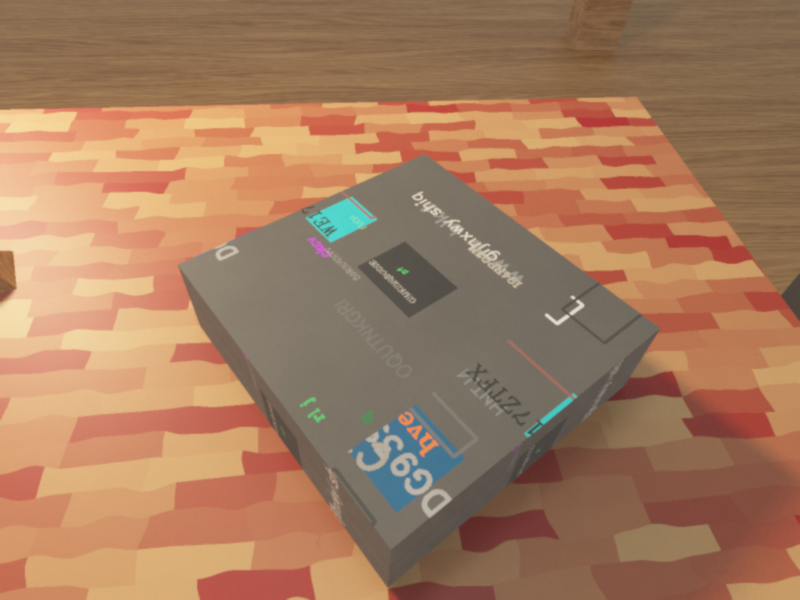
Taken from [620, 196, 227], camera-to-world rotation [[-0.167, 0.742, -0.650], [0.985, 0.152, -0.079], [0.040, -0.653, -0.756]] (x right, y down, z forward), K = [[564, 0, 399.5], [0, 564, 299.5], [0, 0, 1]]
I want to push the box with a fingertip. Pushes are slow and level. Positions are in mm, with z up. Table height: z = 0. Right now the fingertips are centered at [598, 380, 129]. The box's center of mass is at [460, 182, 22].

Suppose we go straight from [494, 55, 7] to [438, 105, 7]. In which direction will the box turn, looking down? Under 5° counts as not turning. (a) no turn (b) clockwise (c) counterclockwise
b
